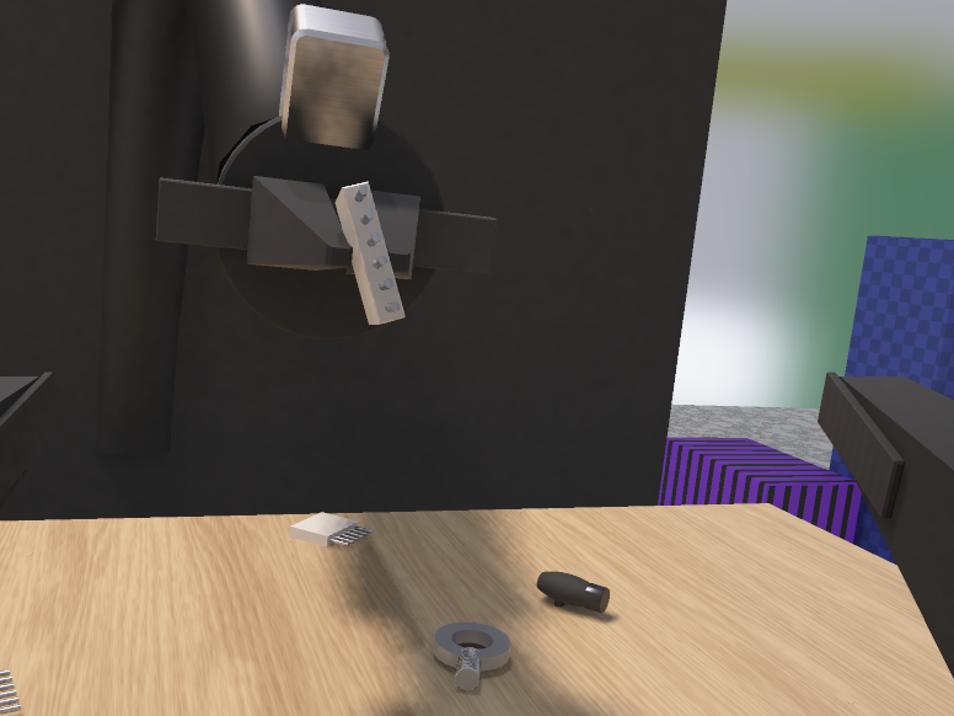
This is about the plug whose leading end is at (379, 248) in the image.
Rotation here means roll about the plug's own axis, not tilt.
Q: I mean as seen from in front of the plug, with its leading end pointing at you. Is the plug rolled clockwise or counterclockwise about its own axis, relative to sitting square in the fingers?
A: Counterclockwise

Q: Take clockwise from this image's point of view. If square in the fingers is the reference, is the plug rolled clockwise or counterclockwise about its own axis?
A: Counterclockwise
